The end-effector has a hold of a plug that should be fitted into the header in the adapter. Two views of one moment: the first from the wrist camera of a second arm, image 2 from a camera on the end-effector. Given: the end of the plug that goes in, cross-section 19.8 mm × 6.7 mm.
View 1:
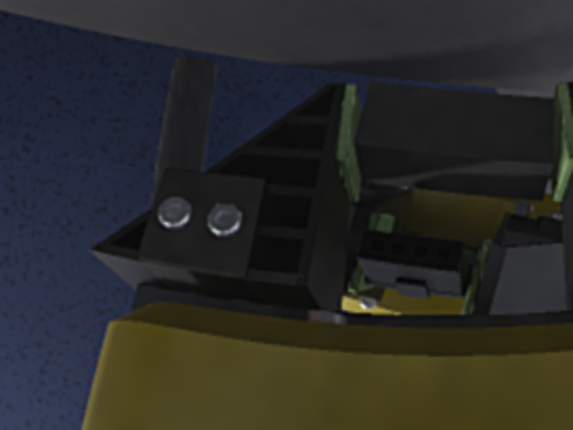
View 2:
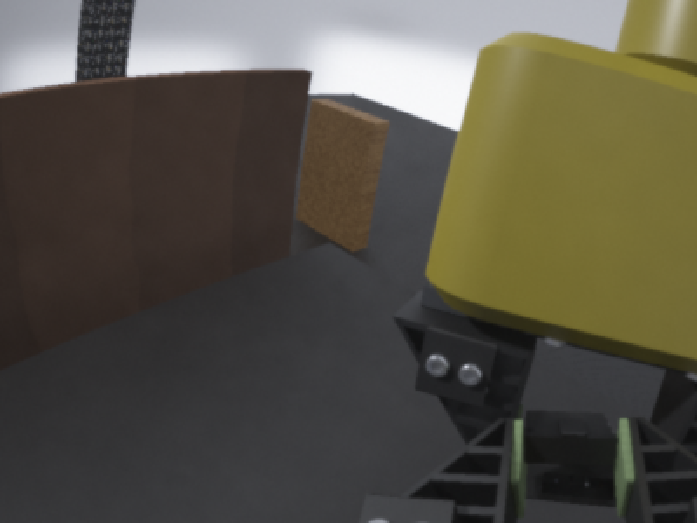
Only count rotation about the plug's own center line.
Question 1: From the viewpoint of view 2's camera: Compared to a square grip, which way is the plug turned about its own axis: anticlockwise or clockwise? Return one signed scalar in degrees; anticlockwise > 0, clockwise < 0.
-6
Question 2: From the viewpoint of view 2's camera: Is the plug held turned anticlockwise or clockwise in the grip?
clockwise
